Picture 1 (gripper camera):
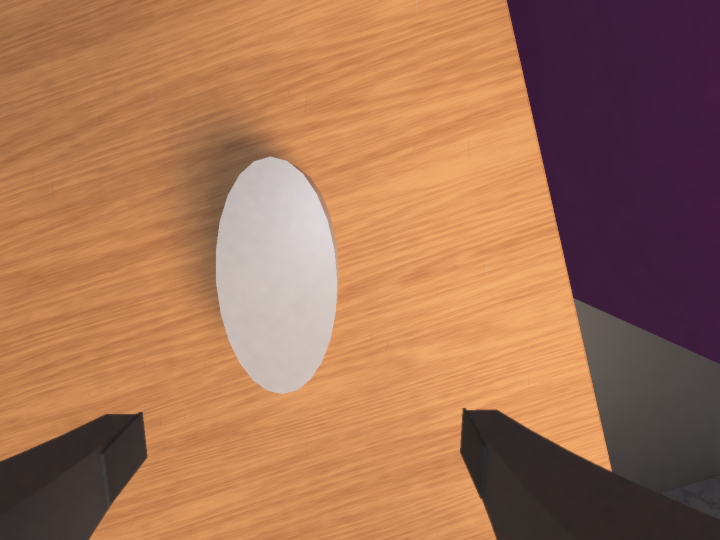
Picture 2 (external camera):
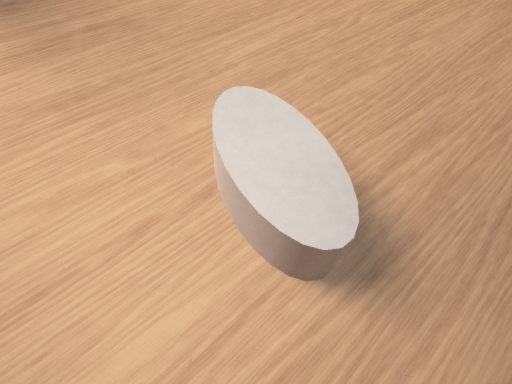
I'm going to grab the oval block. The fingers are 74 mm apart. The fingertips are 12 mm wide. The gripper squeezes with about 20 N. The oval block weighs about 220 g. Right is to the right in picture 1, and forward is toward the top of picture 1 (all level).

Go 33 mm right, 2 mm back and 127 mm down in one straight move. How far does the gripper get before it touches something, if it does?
About 122 mm
